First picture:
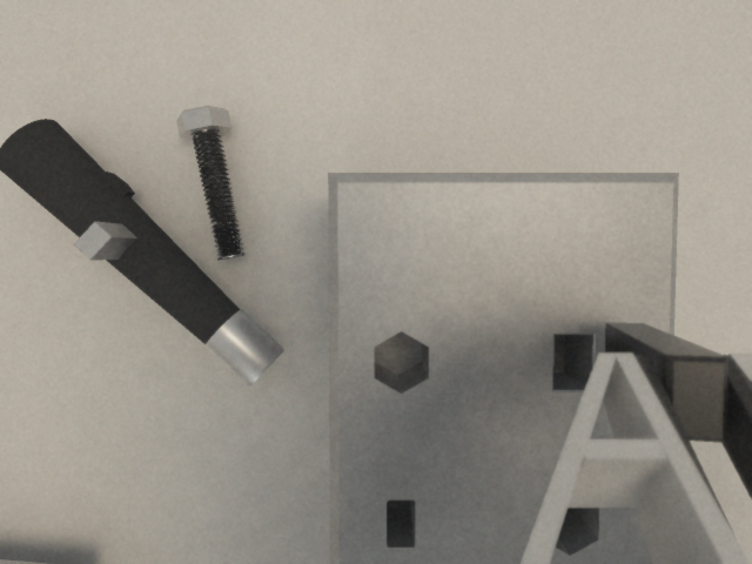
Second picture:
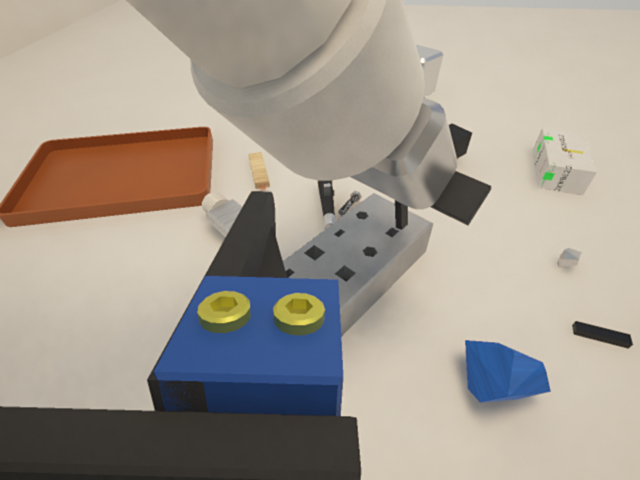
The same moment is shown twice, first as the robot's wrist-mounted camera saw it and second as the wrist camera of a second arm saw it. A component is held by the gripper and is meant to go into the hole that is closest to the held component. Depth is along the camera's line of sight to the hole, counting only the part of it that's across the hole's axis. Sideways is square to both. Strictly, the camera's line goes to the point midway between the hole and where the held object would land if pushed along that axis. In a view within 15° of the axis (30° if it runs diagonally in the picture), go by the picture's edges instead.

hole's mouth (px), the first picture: (573, 362)
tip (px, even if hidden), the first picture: (623, 349)
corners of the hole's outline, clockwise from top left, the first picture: (554, 334), (593, 334), (592, 390), (553, 390)
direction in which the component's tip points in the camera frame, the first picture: [0.21, -0.03, 0.98]
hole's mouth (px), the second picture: (392, 232)
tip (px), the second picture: (401, 226)
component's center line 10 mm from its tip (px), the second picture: (401, 214)
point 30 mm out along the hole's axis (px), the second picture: (398, 199)
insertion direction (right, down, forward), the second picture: [0.01, 0.71, 0.70]
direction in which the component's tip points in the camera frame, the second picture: [0.15, 0.81, 0.57]
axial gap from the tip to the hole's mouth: 6.2 mm
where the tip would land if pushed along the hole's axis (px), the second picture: (400, 233)
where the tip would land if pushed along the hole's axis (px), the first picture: (606, 342)

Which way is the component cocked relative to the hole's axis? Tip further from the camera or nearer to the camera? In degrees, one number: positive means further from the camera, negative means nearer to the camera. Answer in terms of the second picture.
-7

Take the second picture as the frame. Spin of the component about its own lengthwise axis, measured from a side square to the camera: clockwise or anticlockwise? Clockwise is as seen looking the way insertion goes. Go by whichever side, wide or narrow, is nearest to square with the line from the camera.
clockwise

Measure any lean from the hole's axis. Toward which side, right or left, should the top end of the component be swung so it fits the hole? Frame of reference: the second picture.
right
